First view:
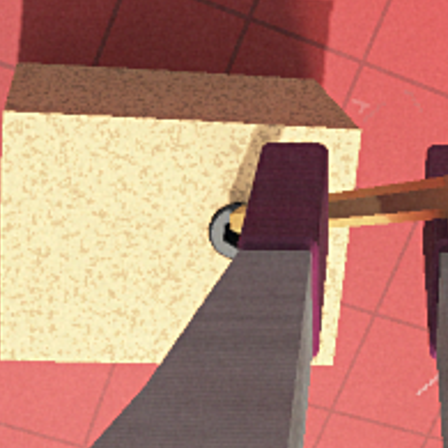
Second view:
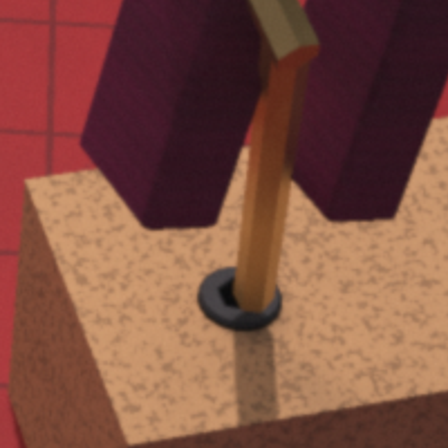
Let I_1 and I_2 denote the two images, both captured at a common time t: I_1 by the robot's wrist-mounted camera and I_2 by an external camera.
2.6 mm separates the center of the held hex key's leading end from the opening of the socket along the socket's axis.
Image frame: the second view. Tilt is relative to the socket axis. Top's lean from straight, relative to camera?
25° toward the camera.
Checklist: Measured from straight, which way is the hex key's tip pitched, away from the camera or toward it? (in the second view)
The tip is pitched 25° away from the camera.
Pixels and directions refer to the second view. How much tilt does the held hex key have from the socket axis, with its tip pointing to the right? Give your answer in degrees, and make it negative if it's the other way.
1
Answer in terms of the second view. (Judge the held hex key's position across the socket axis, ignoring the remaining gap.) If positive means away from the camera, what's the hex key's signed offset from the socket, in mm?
-3 mm
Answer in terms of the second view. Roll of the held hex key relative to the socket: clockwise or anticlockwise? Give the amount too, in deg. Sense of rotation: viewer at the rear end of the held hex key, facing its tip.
Anticlockwise, 6°
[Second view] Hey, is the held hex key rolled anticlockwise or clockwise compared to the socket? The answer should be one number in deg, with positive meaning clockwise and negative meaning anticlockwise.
-6
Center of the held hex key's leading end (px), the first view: [241, 220]
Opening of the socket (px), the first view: [238, 233]
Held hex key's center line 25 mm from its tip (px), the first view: [307, 213]
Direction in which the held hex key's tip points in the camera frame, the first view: [-0.46, 0.06, 0.88]
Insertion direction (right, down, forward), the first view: [-0.26, -0.32, 0.91]
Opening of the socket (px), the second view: [240, 293]
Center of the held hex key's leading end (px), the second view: [253, 295]
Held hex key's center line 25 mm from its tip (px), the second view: [265, 209]
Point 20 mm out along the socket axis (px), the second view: [262, 159]
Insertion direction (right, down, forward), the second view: [-0.05, 0.70, 0.71]
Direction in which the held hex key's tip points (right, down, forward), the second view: [0.04, 0.35, 0.93]
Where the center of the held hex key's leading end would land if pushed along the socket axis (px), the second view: [250, 312]
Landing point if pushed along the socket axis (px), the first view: [238, 215]
